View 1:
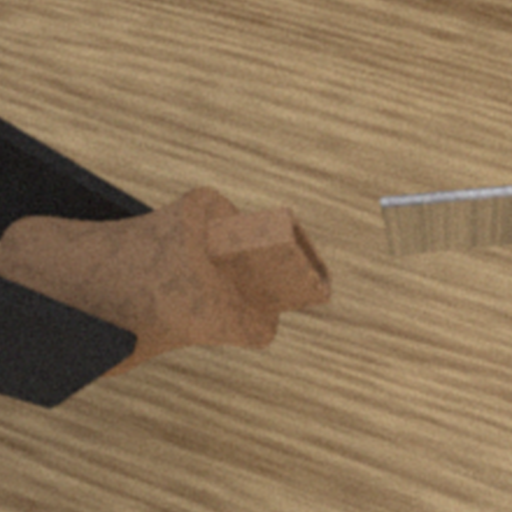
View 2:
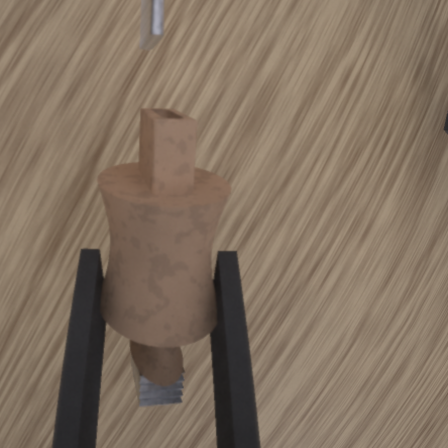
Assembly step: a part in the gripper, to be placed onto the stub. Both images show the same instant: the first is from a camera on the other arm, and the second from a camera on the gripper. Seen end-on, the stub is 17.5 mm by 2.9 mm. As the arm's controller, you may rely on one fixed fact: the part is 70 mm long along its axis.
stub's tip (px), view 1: [385, 228]
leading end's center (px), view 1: [312, 257]
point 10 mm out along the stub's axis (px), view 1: [333, 233]
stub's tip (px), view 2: [150, 42]
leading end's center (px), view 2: [166, 113]
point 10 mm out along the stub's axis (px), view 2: [149, 90]
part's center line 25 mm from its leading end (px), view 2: [161, 225]
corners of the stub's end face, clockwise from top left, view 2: [149, 34], [165, 34], [151, 49], [139, 49]
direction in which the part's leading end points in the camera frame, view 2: [0.04, -0.97, -0.23]
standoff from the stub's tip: 14.5 mm
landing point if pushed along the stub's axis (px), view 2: [167, 45]
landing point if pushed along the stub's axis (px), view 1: [388, 249]
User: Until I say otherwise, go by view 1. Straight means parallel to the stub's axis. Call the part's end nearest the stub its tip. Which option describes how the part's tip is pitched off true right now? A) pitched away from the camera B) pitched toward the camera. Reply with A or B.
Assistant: B
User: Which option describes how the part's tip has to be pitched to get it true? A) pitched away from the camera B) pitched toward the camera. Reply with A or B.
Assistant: A
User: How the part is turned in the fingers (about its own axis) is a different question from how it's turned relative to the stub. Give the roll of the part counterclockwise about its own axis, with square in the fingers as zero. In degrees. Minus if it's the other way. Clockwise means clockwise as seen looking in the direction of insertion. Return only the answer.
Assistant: -10
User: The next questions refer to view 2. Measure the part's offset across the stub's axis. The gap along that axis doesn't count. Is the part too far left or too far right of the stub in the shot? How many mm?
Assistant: Right, 3.5 mm
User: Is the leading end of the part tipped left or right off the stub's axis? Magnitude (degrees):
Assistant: 1 deg right
